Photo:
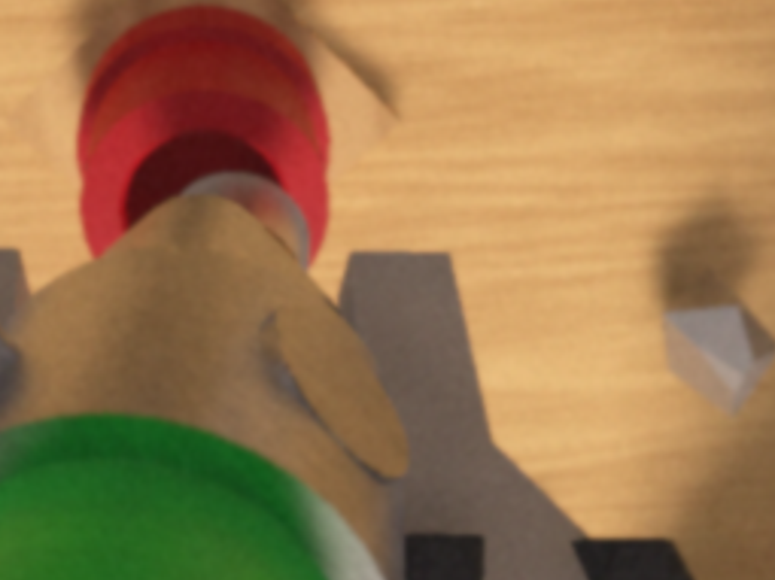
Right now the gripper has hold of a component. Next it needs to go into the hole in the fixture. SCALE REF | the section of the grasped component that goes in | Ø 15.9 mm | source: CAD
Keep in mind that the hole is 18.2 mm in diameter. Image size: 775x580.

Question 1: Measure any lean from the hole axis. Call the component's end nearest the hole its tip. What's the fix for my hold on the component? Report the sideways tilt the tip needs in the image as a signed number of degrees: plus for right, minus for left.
-8°
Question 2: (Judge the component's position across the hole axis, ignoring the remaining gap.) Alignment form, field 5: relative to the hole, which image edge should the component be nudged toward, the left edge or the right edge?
Left edge
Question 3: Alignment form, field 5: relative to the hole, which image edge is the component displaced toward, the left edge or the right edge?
Right edge
